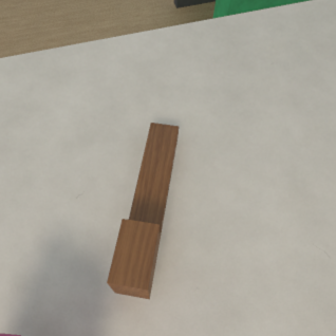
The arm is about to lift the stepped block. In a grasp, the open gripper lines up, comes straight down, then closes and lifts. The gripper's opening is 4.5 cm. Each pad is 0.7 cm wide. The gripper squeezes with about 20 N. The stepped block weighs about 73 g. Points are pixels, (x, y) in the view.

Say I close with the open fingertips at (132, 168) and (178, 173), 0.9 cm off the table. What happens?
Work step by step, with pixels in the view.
Way in: clear.
The fingers overlap it by 0.9 cm from their tips.
Width at the pads: 2.8 cm
Once gripped, the pads press on it head-on.
Weight: about 73 g
Center of mass: (146, 217), 5.1 cm horizontally from the middle of where it's gripped
The pads can hold that.
Answer: It's held firmly, and lifts cleanly.
